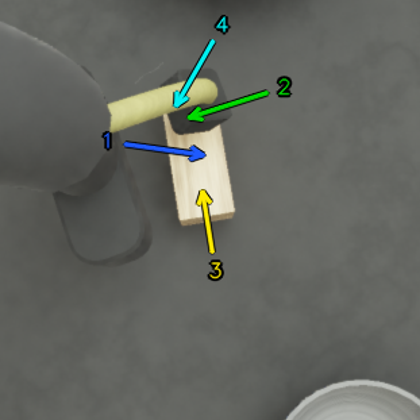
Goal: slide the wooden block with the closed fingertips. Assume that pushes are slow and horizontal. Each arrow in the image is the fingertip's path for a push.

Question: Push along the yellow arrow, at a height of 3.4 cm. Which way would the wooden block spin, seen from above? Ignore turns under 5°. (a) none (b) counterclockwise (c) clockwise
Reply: a
